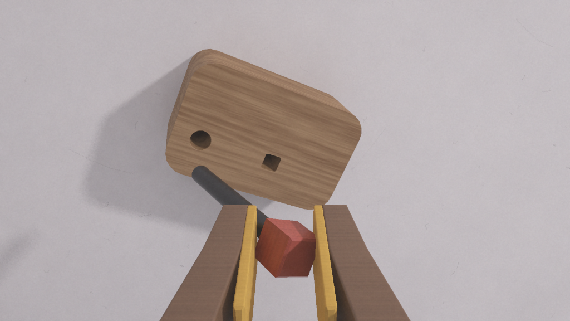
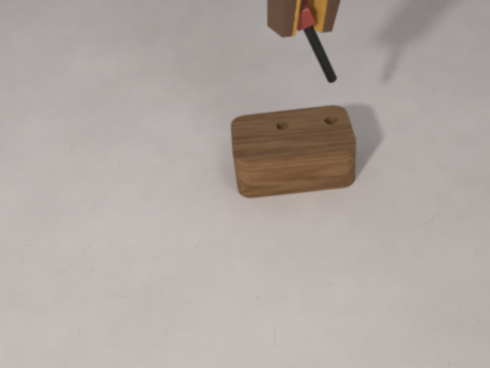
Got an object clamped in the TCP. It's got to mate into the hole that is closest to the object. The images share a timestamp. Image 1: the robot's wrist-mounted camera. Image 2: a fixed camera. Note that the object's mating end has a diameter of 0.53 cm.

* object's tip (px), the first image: (199, 173)
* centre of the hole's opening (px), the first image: (200, 140)
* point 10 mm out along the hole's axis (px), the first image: (201, 151)
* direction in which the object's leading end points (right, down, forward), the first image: [-0.56, -0.33, 0.76]
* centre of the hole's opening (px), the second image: (331, 120)
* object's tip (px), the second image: (332, 79)
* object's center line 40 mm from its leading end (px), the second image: (306, 24)
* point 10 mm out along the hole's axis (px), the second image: (330, 105)
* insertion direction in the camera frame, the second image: [0.10, 0.75, 0.65]
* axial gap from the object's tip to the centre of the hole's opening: 27 mm
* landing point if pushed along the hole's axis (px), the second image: (332, 119)
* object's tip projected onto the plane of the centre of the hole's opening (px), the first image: (197, 141)

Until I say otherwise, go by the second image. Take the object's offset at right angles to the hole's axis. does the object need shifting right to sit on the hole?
no

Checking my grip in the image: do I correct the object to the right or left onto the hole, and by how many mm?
Left, 1 mm

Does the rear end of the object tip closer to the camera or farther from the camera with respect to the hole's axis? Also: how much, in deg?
closer, 13 deg

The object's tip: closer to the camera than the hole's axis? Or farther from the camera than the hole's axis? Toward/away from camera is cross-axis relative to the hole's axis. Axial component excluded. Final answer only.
farther

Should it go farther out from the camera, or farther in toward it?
Farther in toward the camera, 1 mm.

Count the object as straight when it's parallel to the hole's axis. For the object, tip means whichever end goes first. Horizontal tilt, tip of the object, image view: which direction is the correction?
Left

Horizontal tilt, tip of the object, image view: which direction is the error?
Right

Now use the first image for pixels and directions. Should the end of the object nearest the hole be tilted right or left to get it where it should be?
right

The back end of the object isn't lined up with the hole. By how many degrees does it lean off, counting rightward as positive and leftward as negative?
+22°
